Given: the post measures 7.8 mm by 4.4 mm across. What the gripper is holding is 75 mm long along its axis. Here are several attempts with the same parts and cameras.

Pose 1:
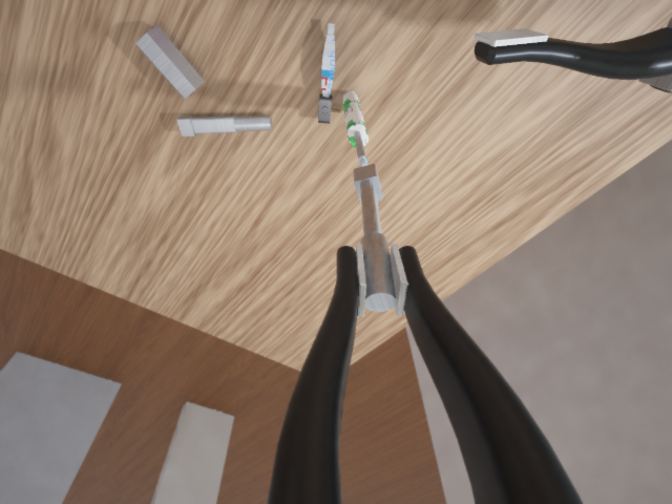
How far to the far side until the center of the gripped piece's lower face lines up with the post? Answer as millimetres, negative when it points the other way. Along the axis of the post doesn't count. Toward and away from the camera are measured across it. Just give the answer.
+1.7
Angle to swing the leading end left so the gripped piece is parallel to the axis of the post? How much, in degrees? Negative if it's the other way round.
+4
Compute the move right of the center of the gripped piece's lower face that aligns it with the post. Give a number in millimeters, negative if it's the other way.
-0.4
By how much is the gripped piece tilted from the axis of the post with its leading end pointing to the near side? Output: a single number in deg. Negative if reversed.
+8
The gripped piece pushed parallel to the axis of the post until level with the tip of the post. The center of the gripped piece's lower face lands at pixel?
(363, 160)

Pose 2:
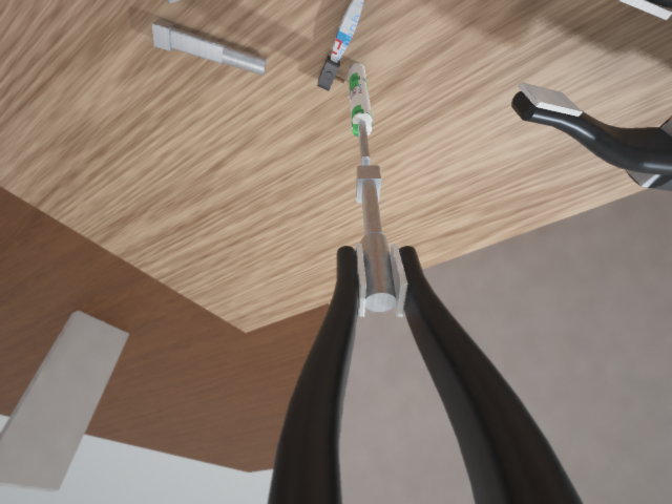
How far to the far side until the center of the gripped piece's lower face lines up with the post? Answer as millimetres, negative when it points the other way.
0.0
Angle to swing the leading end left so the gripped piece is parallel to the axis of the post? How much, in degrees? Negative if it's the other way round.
0
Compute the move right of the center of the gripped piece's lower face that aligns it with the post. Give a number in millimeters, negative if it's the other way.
0.0
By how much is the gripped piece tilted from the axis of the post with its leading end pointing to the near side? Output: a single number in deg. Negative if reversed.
0
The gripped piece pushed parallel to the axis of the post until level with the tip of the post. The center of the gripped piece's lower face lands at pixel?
(365, 164)

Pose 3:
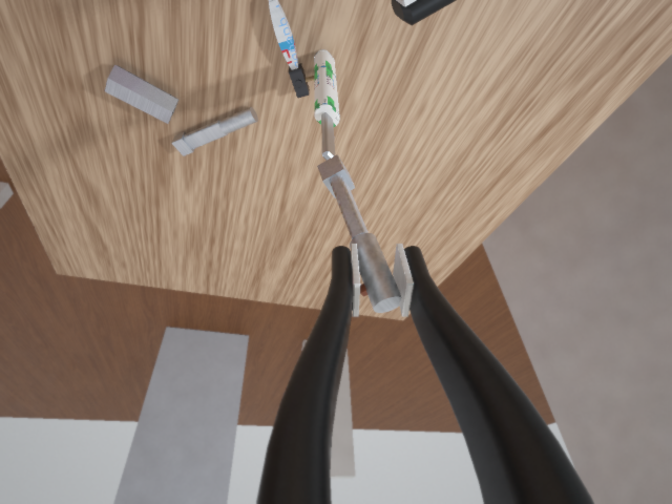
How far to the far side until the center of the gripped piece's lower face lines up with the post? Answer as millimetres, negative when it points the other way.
+3.6
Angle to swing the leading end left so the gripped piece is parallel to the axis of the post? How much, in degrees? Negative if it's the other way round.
-13
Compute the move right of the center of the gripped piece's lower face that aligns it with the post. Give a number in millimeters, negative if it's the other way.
-1.8
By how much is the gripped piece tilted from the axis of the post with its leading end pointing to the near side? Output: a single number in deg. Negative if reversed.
+5
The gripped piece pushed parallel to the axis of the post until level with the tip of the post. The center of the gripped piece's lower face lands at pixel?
(332, 152)

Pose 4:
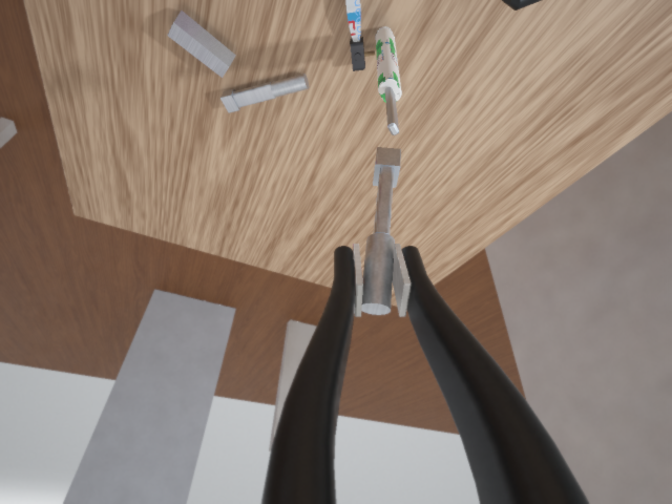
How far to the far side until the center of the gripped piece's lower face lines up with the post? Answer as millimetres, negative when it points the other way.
+6.7
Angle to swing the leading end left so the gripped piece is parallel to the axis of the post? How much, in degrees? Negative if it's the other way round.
+6
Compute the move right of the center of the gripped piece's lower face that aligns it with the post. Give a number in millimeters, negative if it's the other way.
+4.1
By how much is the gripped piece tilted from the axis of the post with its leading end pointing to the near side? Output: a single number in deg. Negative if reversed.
+7
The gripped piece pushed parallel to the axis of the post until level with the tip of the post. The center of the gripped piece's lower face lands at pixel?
(384, 120)

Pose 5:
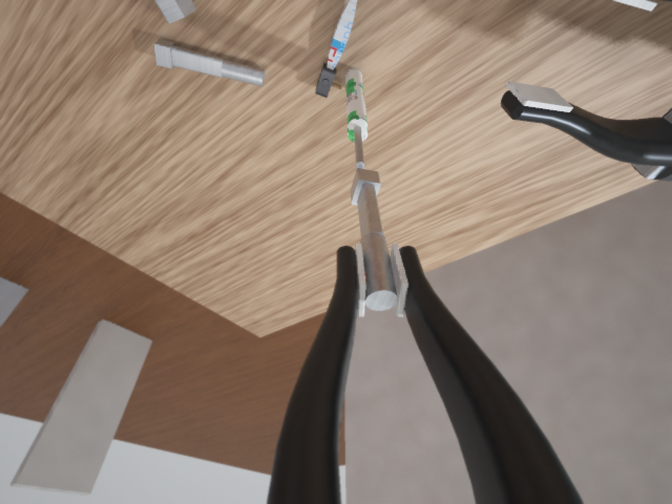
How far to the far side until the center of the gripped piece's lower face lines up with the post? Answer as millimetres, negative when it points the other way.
+0.5
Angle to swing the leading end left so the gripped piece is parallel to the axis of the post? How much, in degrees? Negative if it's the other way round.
-2
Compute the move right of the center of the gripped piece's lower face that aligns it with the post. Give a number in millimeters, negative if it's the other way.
-1.3
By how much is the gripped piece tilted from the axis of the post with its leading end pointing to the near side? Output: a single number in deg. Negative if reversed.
-2
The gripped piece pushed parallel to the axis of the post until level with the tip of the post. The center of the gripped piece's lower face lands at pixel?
(362, 168)

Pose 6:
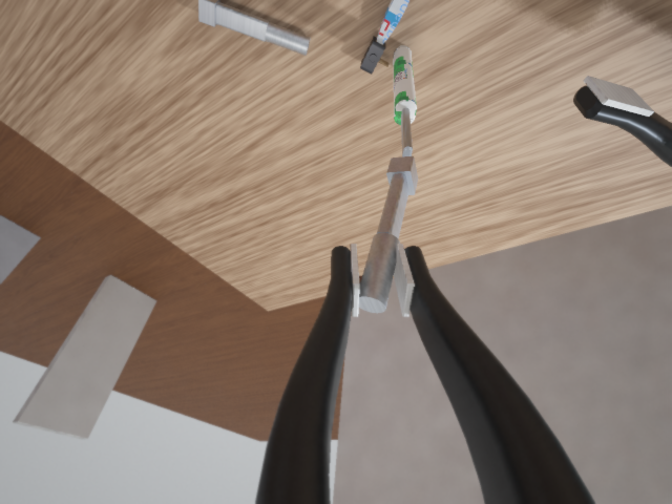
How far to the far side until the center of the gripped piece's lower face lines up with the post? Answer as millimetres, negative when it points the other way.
+1.3
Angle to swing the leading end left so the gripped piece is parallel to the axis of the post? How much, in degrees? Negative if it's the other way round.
+11
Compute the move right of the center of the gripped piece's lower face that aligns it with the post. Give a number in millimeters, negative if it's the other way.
+1.7
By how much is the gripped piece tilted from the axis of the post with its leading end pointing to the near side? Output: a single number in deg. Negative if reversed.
+3
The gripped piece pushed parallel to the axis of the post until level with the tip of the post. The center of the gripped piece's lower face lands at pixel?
(404, 152)
